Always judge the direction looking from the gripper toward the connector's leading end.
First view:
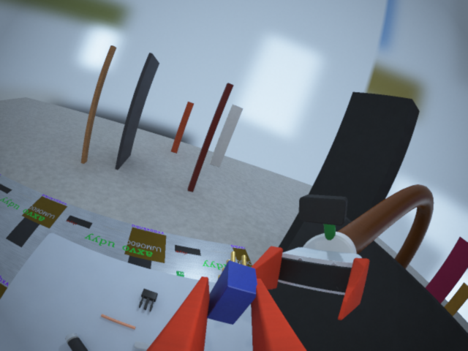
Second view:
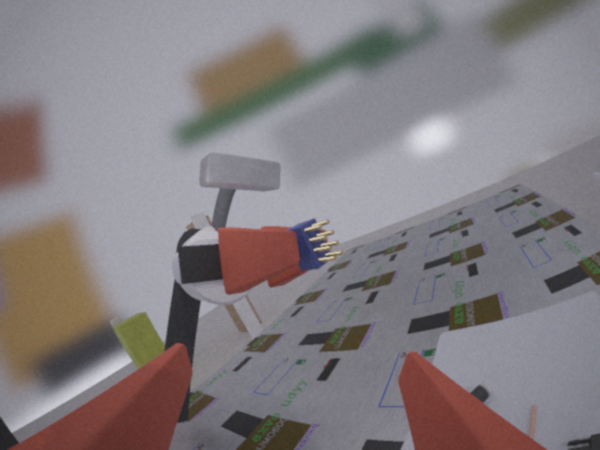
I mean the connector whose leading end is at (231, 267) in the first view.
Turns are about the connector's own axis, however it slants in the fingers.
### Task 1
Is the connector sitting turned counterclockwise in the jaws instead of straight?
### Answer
no
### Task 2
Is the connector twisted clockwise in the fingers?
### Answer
yes
